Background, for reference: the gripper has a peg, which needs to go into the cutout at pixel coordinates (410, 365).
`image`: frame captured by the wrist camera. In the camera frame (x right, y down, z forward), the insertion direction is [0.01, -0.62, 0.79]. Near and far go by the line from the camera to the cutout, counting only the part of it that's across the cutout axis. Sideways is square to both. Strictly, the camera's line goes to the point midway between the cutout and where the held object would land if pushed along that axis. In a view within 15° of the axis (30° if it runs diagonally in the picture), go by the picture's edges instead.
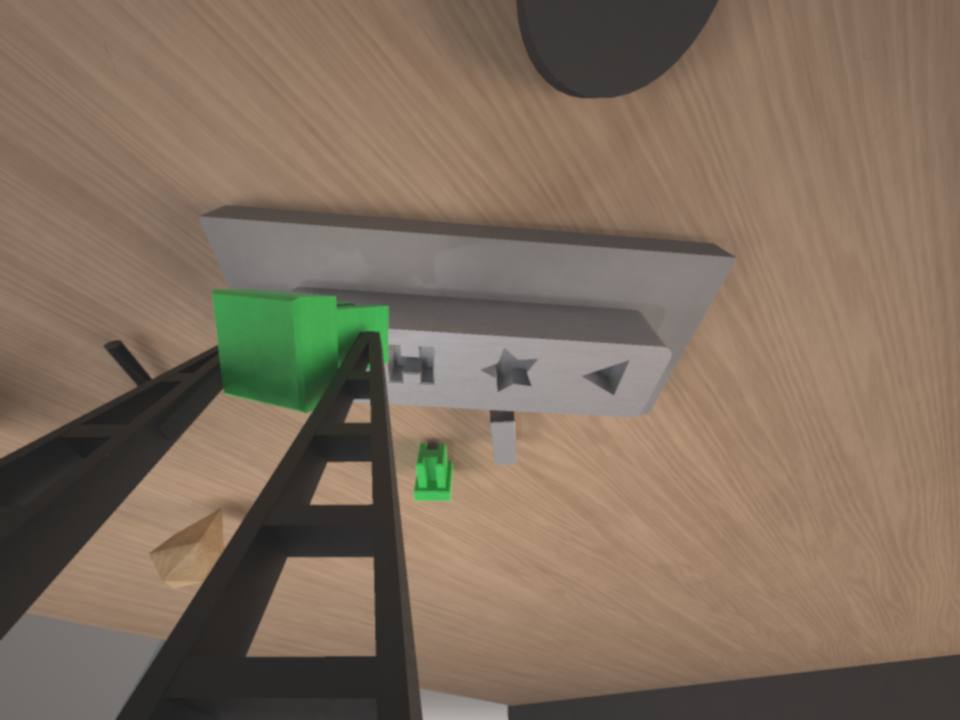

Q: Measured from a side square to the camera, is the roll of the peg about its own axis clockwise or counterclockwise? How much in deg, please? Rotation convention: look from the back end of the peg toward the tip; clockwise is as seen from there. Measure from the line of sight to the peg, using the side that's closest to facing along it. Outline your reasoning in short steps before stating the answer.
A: Across its tip, its midline runs from (366, 306) to (366, 355)
Square to the camera, that would run from (361, 306) to (371, 355)
So it's rolled about 14° clockwise
Final answer: Clockwise, 14 deg
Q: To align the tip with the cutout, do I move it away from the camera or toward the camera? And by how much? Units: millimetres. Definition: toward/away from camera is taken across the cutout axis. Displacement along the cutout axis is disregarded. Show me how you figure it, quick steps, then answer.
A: Tip at (366, 331), cutout at (410, 365)
Gap along the axis ≈ 12.7 mm
Pushed straight in, it lands at (375, 313)
Its miss has a component of 37.6 px toward the camera
Scale that way ≈ 1.96 px/mm
Offset = 37.6 / 1.96 = 19.2 mm
Final answer: Away, 19.2 mm
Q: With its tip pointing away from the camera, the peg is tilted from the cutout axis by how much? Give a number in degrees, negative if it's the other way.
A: 16
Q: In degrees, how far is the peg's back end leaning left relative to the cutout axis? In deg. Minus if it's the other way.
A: 28
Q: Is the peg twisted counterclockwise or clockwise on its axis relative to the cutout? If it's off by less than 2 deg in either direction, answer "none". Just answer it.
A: Counterclockwise
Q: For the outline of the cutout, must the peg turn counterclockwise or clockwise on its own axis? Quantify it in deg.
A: Clockwise, 5 deg
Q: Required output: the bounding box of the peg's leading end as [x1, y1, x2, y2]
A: [345, 305, 387, 357]
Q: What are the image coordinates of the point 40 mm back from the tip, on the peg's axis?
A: (259, 350)
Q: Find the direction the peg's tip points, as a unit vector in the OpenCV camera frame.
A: [0.33, -0.19, 0.92]
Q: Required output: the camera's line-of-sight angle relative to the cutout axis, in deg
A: 41 deg
